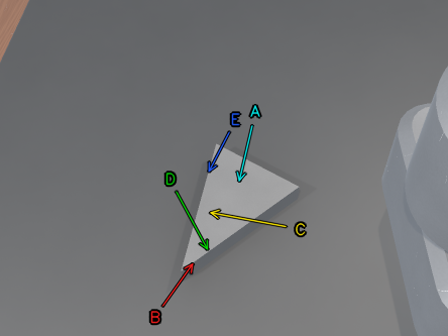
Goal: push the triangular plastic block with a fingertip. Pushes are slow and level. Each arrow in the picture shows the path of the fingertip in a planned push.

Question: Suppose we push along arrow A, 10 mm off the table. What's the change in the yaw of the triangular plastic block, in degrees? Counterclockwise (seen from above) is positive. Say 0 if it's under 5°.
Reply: 0
